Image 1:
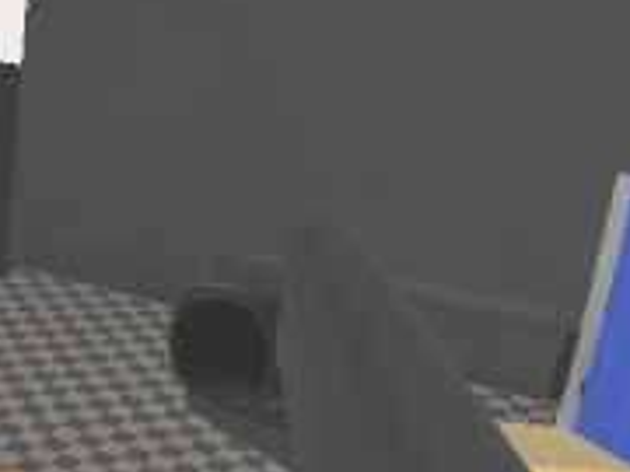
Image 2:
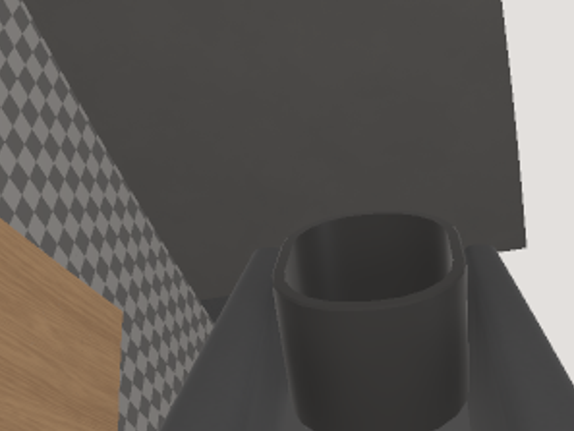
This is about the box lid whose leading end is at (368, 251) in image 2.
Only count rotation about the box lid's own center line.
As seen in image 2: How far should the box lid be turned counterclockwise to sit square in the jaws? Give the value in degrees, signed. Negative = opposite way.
1
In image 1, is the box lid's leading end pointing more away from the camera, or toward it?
Toward
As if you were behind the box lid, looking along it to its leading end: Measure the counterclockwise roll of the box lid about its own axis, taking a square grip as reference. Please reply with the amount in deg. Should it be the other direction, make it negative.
1
